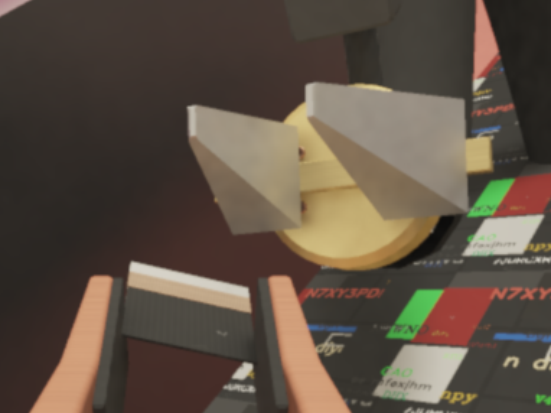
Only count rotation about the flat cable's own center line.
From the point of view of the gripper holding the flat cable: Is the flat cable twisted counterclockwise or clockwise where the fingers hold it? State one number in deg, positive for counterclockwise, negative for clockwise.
-15
